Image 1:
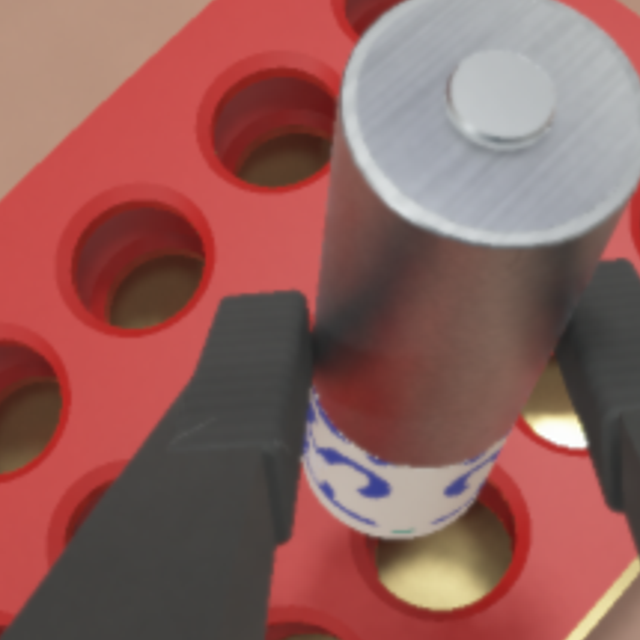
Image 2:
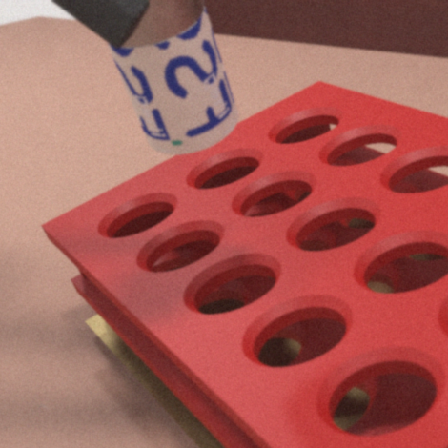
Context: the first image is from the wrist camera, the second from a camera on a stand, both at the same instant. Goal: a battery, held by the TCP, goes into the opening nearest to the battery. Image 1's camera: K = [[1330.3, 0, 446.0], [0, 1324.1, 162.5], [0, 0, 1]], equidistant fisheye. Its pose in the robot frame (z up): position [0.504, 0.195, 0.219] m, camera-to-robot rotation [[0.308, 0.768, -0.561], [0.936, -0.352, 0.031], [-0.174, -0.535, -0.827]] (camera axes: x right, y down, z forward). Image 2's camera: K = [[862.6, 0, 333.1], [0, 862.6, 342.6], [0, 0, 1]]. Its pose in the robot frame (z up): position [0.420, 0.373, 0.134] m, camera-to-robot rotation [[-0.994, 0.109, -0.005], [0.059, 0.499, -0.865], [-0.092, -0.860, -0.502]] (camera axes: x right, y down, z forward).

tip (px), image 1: x=395, y=449
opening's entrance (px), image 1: x=440, y=532
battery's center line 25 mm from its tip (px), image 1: x=420, y=366
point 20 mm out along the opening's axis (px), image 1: x=436, y=507
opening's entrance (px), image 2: x=232, y=282
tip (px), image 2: x=193, y=127
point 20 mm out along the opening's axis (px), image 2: x=203, y=212
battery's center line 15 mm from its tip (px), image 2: x=171, y=66
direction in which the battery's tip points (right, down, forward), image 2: [0.19, 0.67, 0.72]
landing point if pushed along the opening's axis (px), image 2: x=249, y=271
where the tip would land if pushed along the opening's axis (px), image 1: x=410, y=508
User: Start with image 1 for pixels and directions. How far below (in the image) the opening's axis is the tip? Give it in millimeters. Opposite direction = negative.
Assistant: -3.3
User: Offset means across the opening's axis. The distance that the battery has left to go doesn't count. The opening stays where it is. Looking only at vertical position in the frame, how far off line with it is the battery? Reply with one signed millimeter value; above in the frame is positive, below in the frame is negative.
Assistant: +3.3 mm
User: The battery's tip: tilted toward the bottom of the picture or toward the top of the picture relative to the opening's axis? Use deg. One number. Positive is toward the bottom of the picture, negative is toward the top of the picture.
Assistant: 6
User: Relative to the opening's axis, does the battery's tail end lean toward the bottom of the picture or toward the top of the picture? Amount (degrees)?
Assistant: 6° up
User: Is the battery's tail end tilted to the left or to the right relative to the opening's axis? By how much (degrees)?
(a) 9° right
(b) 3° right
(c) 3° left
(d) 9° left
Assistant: a
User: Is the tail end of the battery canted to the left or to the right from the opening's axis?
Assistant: right
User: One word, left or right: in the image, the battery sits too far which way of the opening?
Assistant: left
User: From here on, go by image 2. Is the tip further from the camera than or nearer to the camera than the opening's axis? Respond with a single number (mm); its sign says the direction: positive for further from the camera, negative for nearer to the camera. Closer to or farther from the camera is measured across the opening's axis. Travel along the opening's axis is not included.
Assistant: 1.9
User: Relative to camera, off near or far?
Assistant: Far
